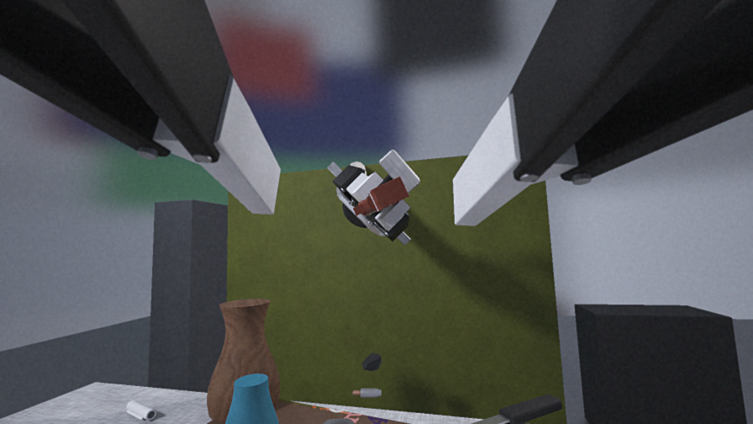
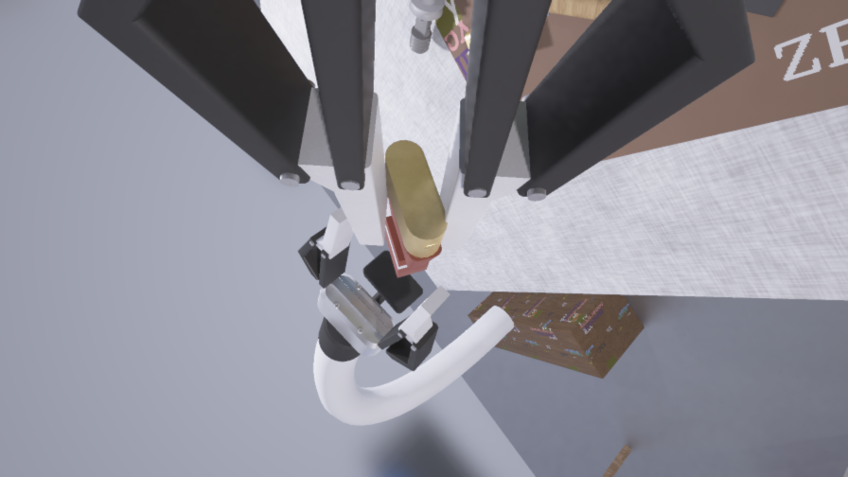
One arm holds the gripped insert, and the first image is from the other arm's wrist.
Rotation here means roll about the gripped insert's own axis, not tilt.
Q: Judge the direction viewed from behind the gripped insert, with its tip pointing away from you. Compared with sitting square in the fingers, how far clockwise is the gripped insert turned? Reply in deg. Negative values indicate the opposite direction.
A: -20
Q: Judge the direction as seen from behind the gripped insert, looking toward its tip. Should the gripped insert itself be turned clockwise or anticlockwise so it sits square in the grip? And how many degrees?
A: 20 degrees clockwise
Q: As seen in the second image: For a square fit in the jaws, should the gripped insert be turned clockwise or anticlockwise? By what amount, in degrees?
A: 20 degrees clockwise
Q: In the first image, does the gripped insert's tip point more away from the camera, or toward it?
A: toward
